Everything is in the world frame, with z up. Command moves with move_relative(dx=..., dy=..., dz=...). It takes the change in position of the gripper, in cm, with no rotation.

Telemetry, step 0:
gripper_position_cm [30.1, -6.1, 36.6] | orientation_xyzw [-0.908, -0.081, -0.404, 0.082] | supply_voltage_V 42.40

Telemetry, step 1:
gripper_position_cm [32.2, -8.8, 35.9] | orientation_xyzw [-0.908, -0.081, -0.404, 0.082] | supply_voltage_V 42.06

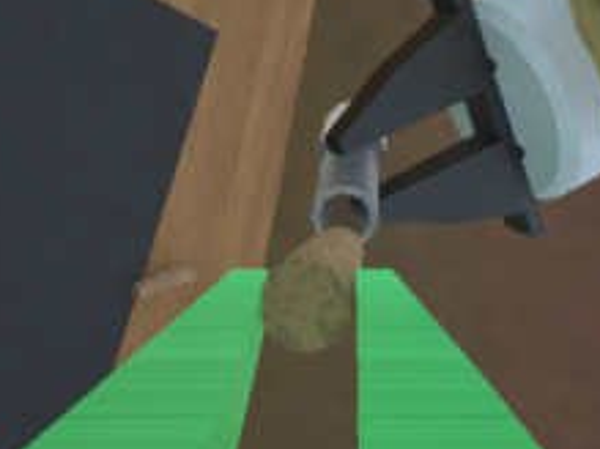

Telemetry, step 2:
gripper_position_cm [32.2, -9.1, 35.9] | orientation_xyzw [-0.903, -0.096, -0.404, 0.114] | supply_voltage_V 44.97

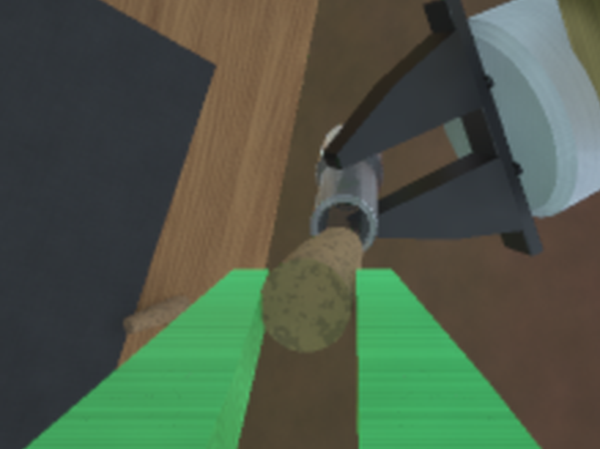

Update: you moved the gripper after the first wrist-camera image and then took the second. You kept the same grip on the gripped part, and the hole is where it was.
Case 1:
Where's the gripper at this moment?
[32.2, -9.1, 35.9]
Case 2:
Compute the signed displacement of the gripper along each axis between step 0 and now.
[2.1, -3.0, -0.7]
